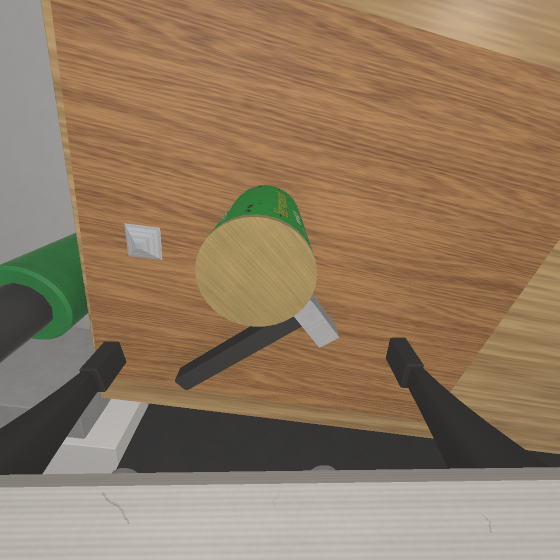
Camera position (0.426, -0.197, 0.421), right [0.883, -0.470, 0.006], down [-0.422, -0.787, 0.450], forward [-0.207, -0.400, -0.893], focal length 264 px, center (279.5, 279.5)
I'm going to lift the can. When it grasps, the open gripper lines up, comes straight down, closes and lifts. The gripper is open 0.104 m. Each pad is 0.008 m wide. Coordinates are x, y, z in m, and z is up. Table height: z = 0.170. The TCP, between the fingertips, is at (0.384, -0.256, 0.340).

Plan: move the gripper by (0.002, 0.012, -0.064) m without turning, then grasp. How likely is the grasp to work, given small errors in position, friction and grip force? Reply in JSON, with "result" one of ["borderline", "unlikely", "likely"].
{"result": "likely"}

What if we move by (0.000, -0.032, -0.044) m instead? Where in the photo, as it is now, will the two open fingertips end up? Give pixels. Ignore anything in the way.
(201, 336) and (376, 334)

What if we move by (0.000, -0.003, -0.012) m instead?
(141, 337) and (378, 334)

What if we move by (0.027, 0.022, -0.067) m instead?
(194, 226) and (377, 223)

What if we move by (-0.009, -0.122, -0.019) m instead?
(260, 463) and (420, 461)

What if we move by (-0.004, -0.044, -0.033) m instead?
(201, 366) and (382, 364)

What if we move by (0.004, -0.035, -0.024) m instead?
(200, 362) and (397, 359)
